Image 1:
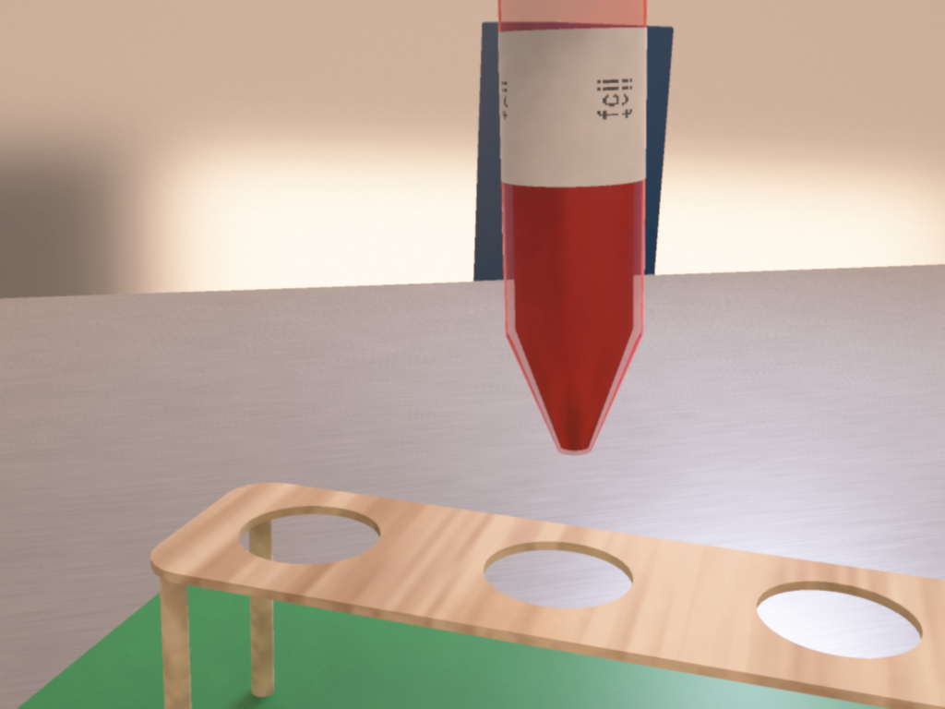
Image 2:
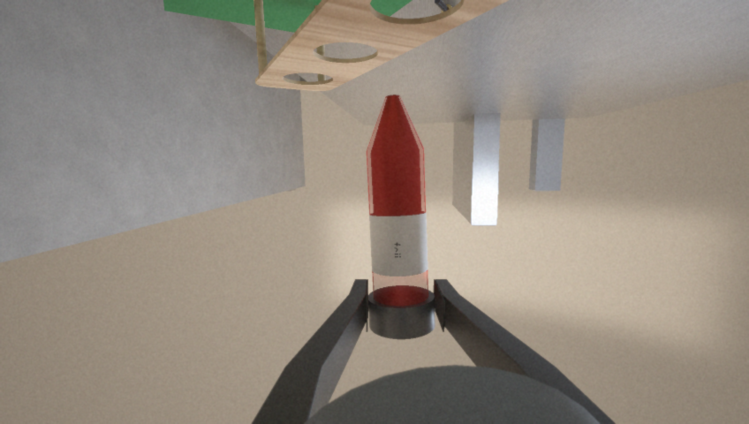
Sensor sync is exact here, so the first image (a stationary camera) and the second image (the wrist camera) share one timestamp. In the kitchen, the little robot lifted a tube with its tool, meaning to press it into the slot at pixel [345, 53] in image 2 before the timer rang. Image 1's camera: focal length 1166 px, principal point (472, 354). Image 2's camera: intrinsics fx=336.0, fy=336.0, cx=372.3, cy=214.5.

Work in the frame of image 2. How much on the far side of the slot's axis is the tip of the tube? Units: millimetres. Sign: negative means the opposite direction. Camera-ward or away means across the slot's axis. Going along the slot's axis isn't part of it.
8.7

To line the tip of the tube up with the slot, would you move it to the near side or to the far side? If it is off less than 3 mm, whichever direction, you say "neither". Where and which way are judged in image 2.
Near side

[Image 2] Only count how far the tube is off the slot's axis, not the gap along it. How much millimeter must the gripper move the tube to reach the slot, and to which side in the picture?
20.4 mm to the left

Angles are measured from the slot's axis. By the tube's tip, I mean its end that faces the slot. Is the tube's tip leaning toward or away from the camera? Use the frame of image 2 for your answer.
It's leaning away from the camera.

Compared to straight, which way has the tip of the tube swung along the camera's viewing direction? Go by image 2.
Away from the camera
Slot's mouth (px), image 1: (558, 572)
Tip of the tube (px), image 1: (574, 449)
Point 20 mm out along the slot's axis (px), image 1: (563, 471)
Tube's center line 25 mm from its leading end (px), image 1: (573, 328)
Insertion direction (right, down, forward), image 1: [-0.03, 0.96, 0.26]
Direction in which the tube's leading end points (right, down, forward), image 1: [0.03, 0.97, 0.25]
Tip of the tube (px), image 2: (392, 96)
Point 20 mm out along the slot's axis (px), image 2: (347, 102)
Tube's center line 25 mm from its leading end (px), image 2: (394, 151)
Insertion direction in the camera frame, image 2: [-0.02, -0.99, -0.16]
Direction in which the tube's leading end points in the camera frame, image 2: [-0.05, -0.99, -0.10]
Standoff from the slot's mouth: 16.5 mm
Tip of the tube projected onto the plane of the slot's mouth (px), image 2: (392, 58)
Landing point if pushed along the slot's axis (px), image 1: (570, 525)
